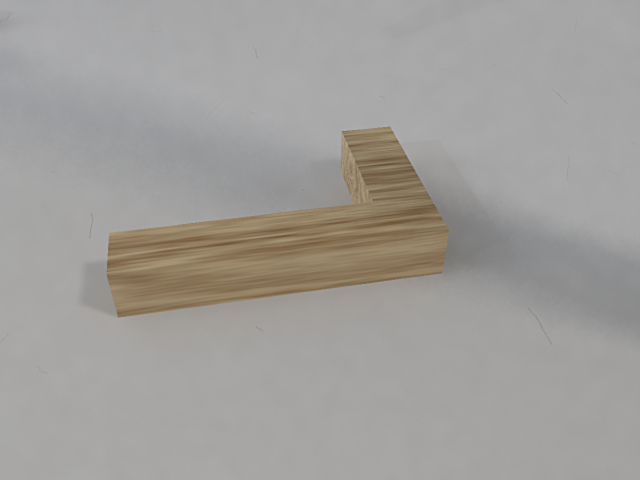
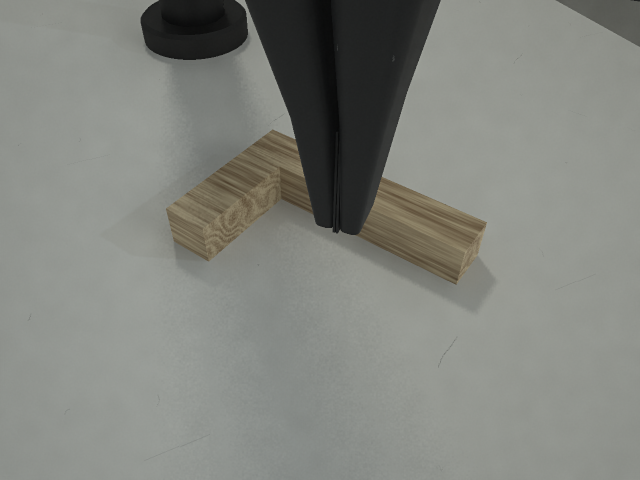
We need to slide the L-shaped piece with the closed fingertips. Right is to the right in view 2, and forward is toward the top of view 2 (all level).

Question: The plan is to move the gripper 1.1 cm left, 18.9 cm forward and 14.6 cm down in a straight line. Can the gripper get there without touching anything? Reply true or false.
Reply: false
